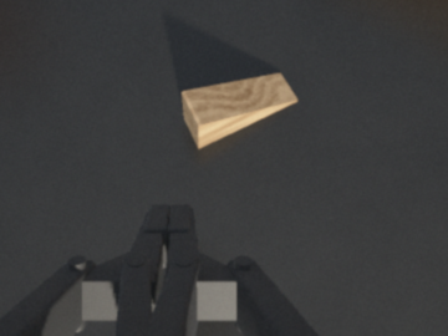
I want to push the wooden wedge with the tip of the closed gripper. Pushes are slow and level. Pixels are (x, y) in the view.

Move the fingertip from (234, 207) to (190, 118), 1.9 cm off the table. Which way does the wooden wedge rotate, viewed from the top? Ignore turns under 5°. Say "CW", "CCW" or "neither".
CW
